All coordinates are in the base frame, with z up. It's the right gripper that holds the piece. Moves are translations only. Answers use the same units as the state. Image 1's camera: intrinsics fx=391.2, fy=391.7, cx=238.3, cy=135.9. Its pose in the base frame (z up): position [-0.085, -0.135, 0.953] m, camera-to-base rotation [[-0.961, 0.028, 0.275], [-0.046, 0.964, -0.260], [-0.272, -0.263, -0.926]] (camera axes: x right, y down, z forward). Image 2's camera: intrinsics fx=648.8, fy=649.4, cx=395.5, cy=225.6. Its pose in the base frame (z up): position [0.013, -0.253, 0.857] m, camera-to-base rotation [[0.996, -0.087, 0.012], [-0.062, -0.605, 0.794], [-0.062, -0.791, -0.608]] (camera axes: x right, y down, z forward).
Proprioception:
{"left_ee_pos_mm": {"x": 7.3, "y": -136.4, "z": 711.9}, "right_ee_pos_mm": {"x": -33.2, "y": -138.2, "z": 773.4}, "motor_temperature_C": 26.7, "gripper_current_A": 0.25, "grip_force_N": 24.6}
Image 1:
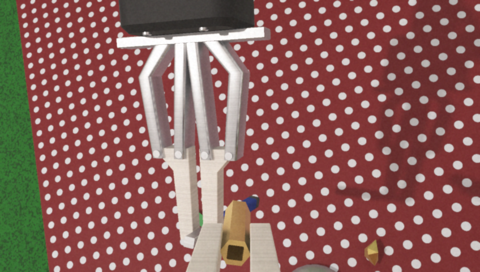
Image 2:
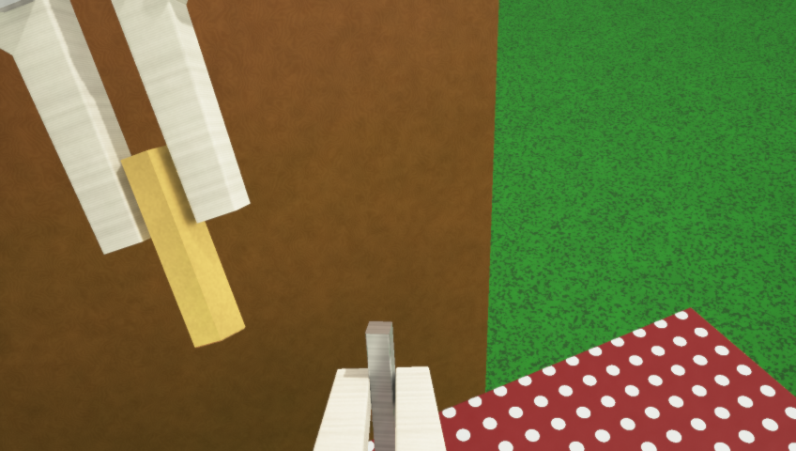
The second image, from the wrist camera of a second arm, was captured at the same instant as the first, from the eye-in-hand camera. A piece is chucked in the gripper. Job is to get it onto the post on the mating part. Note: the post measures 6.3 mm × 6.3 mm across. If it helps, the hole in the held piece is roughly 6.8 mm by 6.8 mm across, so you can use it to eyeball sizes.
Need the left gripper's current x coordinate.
7.3
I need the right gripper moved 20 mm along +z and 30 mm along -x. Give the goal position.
{"x": -63.2, "y": -138.2, "z": 793.4}
